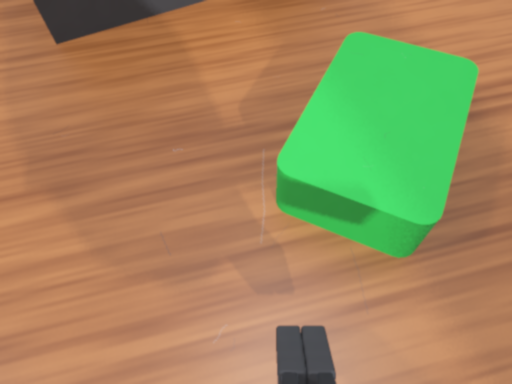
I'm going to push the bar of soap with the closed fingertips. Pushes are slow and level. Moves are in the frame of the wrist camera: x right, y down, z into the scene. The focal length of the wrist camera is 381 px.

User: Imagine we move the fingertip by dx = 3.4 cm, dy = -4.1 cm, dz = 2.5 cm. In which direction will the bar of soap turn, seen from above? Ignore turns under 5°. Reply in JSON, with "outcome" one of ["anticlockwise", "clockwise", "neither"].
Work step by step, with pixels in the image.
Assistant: The push goes from (300, 337) to (385, 198).
In the image, it goes mostly up.
The center of mass is at (377, 133).
The push's line passes right of the center of mass.
Pushing up, right of the center of mass, turns it counterclockwise.
Answer: {"outcome": "anticlockwise"}

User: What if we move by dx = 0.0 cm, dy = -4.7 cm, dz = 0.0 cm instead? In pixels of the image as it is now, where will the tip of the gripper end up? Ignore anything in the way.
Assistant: (300, 179)
